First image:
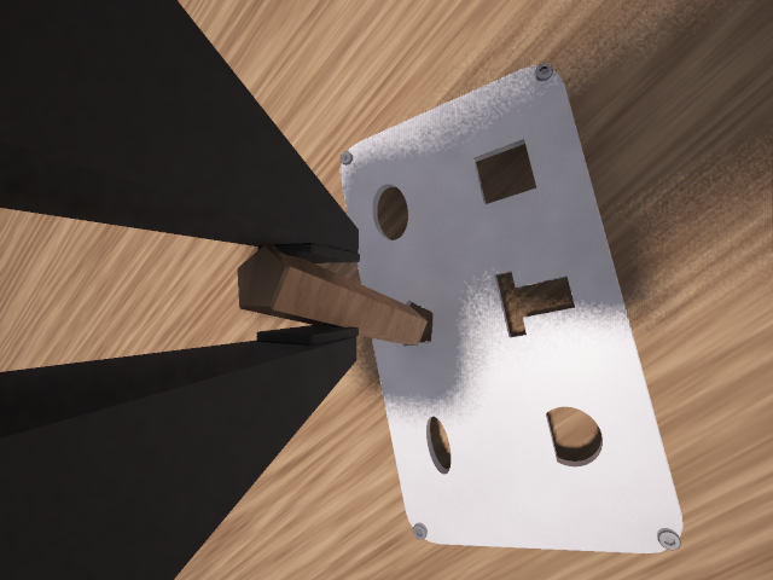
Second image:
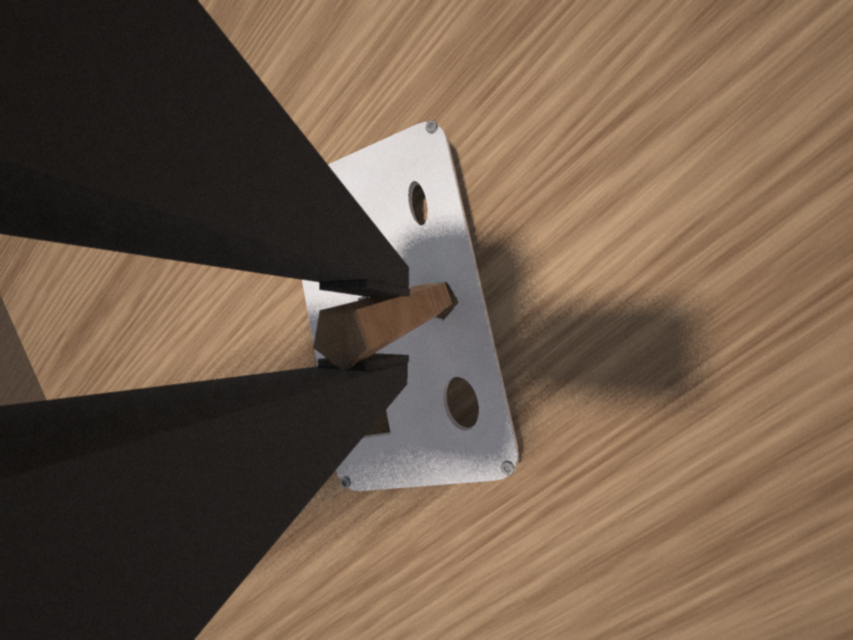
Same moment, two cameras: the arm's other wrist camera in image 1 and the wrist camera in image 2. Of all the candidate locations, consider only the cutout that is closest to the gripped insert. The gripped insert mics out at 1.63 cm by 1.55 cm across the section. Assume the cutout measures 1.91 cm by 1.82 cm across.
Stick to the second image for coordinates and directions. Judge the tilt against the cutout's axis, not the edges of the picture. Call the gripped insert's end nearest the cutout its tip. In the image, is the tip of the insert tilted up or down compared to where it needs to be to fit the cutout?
up
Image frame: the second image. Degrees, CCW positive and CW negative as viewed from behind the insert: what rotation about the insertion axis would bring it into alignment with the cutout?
13°
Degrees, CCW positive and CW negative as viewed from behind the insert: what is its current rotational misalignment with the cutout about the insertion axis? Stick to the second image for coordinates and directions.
-13°
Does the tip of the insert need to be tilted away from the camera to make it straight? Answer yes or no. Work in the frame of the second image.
no
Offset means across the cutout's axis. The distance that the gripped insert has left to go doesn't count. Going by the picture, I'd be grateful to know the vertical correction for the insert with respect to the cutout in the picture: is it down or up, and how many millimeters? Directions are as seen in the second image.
Down, 0.8 mm
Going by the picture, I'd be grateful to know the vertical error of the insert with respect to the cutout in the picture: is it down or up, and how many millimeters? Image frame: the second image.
Up, 0.8 mm
